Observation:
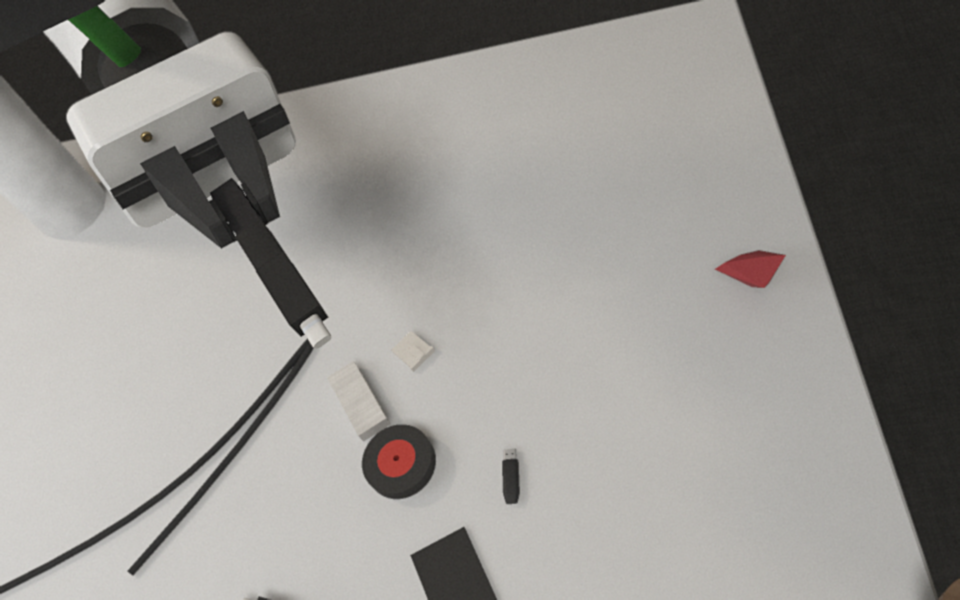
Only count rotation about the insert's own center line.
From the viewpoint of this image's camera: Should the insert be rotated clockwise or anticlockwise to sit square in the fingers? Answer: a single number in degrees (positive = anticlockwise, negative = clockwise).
-9.0

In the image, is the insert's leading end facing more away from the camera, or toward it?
toward

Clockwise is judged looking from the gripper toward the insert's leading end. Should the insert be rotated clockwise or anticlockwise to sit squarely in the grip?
anticlockwise
